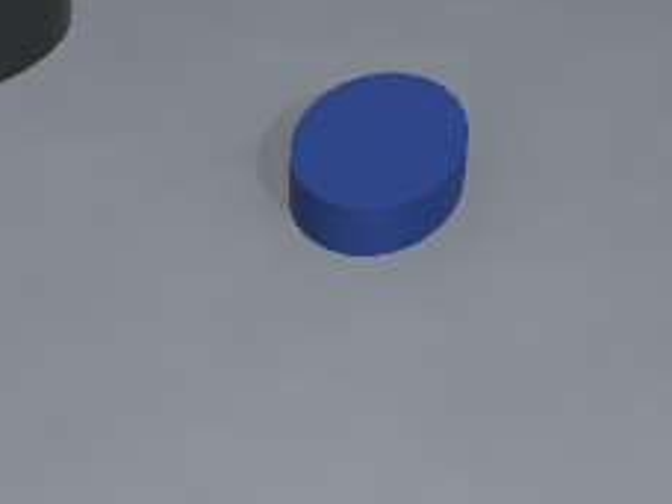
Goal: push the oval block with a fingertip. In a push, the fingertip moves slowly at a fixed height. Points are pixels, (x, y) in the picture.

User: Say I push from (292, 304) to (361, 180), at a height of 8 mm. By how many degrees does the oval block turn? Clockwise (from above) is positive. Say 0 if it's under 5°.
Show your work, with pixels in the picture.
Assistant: In the picture, it goes mostly up.
The center of mass is at (378, 158). Projected to the push's height, it's at (379, 152).
The push's line passes through the center of mass.
Pushing up, through the center of mass, slides it with almost no turn.
Answer: 0
